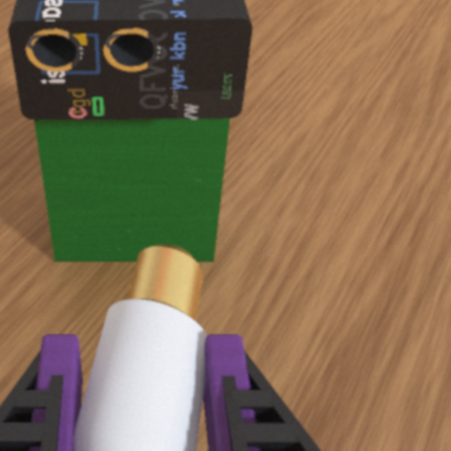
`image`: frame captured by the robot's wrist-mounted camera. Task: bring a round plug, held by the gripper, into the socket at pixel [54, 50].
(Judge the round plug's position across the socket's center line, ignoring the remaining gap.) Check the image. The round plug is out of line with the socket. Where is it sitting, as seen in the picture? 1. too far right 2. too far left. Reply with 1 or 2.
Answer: 1
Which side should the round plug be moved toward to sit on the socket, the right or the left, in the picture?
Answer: left
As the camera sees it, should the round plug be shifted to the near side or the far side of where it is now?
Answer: the far side
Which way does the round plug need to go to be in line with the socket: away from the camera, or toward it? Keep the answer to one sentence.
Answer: It needs to go away from the camera.
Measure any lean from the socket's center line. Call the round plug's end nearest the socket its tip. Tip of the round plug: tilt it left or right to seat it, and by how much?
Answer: Left by 15°
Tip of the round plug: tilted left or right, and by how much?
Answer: Right by 15°
